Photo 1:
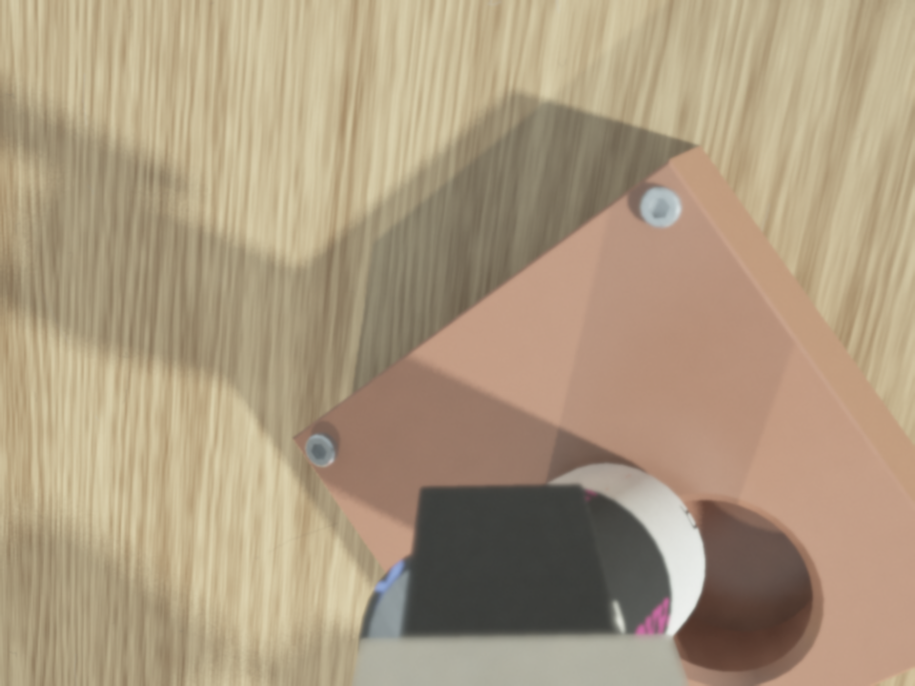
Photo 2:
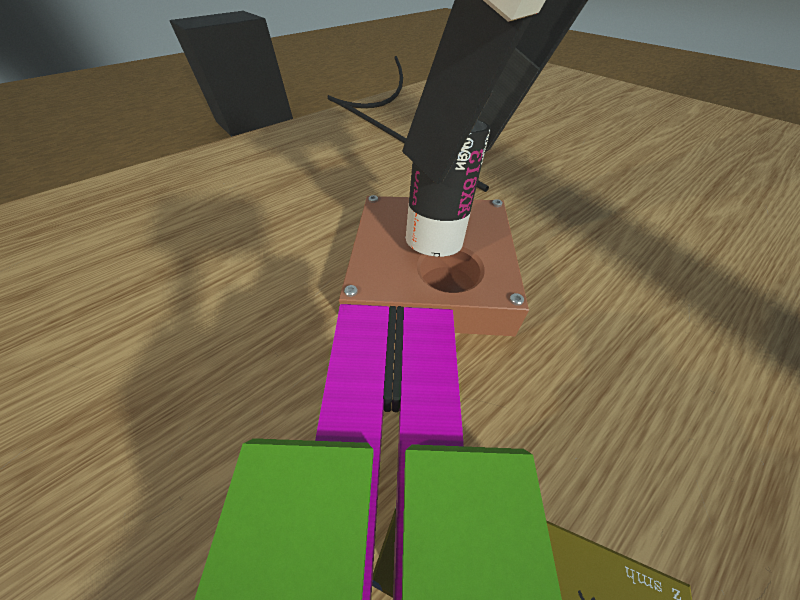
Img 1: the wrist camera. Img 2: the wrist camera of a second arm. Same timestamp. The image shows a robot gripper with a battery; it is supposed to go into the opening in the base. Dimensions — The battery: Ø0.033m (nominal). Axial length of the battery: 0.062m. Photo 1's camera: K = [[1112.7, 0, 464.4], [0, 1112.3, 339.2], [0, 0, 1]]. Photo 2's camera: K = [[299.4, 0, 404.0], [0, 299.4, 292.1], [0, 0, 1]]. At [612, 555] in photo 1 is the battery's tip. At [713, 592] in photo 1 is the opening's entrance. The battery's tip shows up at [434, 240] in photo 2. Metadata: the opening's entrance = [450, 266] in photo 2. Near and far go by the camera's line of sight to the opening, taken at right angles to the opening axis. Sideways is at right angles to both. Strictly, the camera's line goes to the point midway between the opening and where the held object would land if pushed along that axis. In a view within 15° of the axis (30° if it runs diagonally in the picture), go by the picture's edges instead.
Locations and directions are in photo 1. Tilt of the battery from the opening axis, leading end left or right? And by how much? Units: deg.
Right, 6°
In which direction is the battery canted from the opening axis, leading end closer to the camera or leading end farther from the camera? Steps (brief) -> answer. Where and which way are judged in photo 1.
Leading end at [612, 555]
10 mm back along its center line: [594, 569]
If it were straight, that would be at [596, 579]
The difference has a component of 7.4 px closer to the camera
At about 5.09 px/mm, that's 7.4 / 5.09 = 1.5 mm
Its back end leans asin(1.5 / 10) = 9° that way, so its leading end points farther from the camera
Answer: Farther
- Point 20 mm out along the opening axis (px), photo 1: [689, 647]
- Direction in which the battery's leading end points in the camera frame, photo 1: [0.43, -0.07, 0.90]
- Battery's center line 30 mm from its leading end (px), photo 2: [442, 190]
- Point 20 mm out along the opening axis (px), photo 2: [454, 239]
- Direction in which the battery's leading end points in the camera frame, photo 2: [-0.08, 0.75, 0.66]
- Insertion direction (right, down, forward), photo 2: [0.01, 0.63, 0.77]
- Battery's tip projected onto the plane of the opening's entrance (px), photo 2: [433, 247]
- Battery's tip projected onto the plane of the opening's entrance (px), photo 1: [620, 543]
